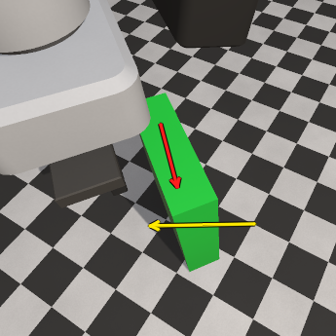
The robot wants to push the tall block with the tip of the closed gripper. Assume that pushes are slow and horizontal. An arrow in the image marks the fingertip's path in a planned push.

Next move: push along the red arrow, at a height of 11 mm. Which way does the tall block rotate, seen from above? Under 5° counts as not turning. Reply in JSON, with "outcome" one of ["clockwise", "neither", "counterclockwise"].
{"outcome": "neither"}
